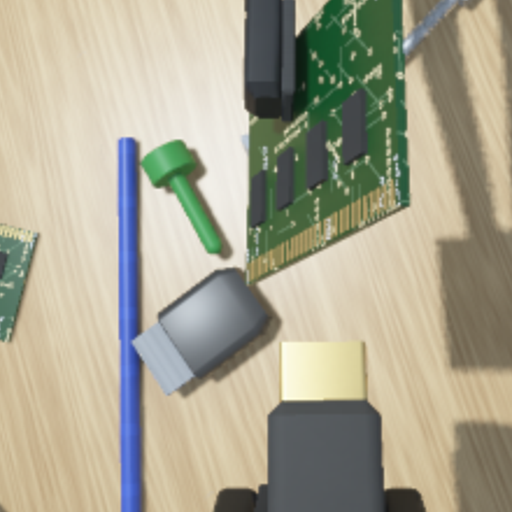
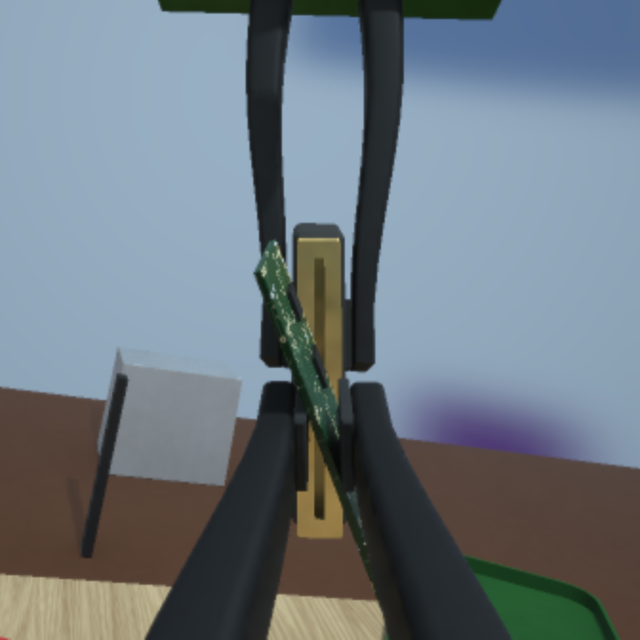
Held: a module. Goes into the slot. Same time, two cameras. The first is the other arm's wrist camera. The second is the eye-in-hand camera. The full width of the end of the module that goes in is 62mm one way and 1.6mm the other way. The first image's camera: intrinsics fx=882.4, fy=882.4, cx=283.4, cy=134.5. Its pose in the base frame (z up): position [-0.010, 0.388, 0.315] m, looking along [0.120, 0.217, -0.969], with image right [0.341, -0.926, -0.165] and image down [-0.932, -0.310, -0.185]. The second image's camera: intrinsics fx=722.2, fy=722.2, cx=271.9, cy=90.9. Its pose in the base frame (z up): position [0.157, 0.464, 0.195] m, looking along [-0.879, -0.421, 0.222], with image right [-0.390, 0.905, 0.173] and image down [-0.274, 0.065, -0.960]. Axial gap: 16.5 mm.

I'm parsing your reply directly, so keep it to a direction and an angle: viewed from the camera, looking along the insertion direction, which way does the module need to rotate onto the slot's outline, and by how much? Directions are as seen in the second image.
clockwise 21°
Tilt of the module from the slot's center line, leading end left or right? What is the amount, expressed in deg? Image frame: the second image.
right, 1°
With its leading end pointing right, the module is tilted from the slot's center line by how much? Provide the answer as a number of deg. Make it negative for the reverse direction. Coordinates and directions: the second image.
1
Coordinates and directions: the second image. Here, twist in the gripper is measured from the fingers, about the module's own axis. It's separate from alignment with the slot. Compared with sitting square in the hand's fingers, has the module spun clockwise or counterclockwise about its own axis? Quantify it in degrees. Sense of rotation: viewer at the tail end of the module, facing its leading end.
counterclockwise, 20°
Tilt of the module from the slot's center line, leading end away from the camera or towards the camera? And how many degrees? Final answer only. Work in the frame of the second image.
towards, 1°
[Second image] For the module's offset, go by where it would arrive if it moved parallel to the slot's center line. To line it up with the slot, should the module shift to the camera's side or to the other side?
the other side
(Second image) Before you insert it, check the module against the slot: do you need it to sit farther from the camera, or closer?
Farther
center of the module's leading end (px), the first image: [312, 253]
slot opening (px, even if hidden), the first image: [314, 363]
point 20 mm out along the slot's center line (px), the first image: [311, 243]
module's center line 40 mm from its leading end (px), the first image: [311, 30]
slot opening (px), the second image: [319, 386]
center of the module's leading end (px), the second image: [321, 369]
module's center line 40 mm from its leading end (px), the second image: [322, 440]
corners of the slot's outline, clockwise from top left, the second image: [314, 258], [324, 258], [325, 518], [314, 518]
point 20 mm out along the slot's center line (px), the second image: [321, 414]
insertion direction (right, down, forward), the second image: [0.04, 0.10, 0.99]
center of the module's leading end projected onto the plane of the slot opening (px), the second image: [320, 350]
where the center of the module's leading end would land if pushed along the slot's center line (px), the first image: [314, 359]
